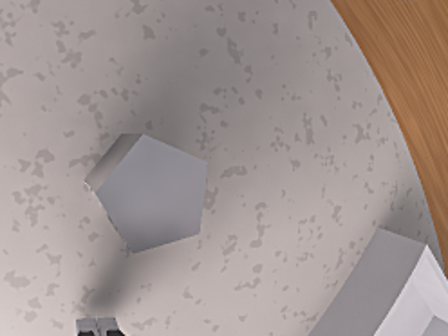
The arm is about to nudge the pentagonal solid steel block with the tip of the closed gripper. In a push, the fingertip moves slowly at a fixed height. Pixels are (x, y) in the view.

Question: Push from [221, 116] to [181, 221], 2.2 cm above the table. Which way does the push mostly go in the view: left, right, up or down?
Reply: down

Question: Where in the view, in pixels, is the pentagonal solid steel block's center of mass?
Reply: [144, 188]

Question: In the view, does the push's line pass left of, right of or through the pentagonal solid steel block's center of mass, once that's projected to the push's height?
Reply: Right of it

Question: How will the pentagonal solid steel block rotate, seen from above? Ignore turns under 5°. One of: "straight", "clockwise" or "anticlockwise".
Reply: clockwise
